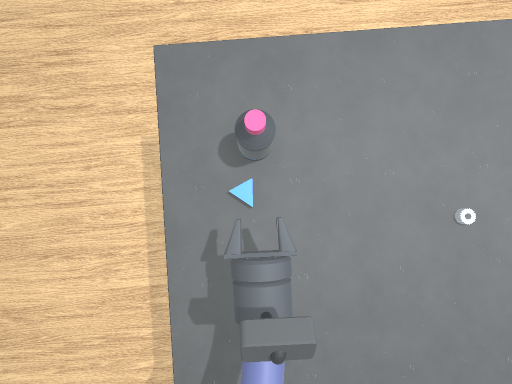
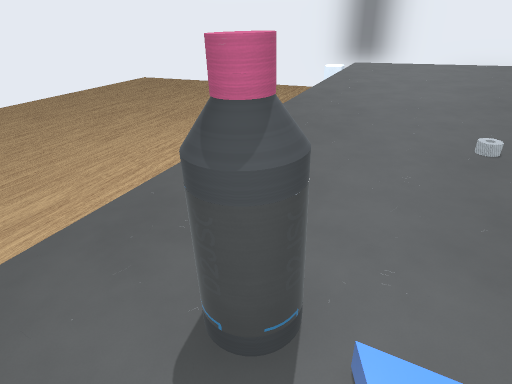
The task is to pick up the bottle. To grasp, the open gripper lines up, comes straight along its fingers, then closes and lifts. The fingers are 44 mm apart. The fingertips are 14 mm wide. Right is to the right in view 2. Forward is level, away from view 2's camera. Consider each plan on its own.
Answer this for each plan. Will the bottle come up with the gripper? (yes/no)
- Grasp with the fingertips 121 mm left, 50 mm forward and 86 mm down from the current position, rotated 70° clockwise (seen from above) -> no
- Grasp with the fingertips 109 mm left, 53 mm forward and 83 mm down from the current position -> no
